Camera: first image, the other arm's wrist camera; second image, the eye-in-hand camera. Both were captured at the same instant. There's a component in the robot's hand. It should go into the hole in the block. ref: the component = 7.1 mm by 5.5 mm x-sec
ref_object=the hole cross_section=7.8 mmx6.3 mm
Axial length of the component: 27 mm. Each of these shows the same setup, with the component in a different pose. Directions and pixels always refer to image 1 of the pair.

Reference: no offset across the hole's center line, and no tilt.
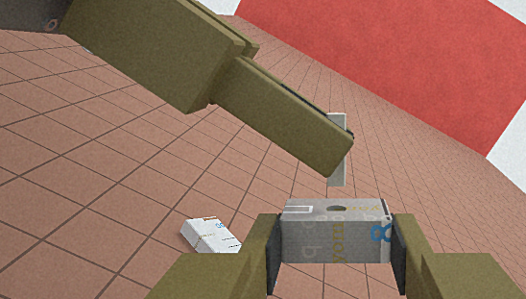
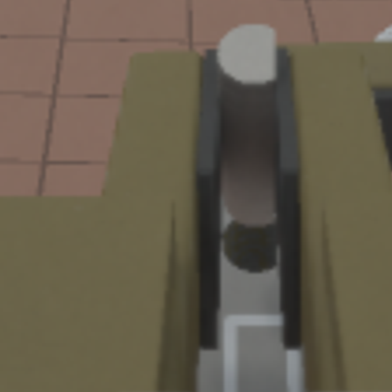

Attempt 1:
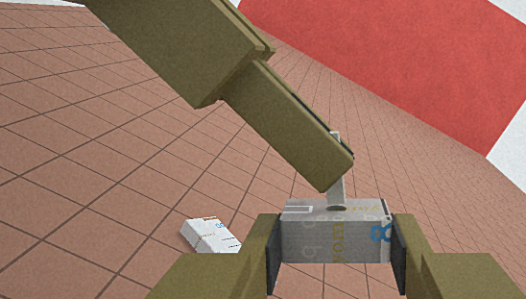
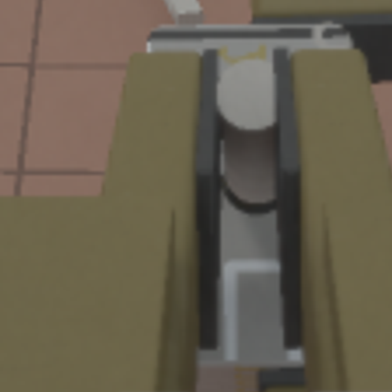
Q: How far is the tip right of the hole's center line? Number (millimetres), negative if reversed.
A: 0.2

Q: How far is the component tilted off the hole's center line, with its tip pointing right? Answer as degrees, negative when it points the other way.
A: 5.8

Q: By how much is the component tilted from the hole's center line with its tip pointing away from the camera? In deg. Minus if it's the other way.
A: -1.0

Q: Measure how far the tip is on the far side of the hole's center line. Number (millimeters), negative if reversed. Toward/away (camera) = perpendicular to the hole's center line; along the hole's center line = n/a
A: -0.1

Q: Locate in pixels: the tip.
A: (336, 202)

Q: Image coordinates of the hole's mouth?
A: (336, 208)

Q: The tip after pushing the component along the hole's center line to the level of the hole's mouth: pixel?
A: (336, 208)
